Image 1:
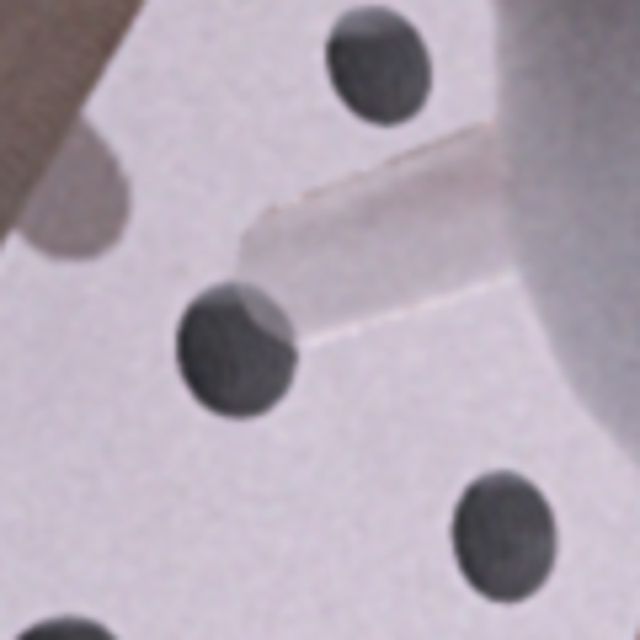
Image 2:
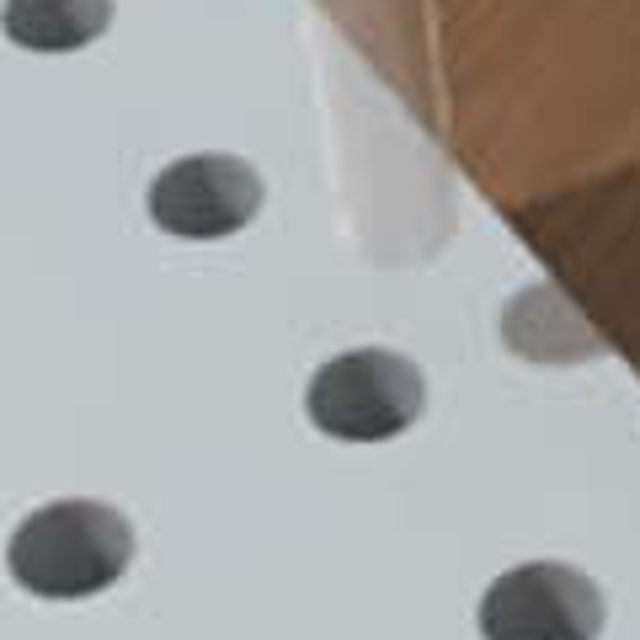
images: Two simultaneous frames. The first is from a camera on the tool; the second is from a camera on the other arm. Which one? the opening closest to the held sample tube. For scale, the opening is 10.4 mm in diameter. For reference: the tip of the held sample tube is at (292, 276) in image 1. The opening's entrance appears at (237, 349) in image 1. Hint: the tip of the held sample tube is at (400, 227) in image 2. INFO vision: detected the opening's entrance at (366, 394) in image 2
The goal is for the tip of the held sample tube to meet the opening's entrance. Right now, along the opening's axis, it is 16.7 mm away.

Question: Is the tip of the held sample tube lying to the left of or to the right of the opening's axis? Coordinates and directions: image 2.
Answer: Right
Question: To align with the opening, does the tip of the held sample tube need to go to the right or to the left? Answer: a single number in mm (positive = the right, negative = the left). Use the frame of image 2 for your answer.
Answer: -4.8
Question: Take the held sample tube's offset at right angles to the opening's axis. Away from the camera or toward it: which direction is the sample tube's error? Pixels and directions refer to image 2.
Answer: Away from the camera.
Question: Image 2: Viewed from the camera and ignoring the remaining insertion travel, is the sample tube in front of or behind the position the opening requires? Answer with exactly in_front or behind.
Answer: behind
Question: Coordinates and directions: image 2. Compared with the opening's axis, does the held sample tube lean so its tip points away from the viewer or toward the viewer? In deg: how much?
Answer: 0.0°
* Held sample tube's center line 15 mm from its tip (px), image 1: (415, 230)
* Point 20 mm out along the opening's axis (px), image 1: (386, 300)
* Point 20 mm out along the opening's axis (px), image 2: (341, 237)
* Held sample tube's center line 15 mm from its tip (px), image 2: (381, 100)
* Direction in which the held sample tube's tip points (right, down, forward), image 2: [-0.03, 0.64, 0.76]
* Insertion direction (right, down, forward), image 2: [-0.03, 0.64, 0.76]
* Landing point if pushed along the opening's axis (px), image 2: (419, 357)
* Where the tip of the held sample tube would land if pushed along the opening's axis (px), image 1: (172, 319)
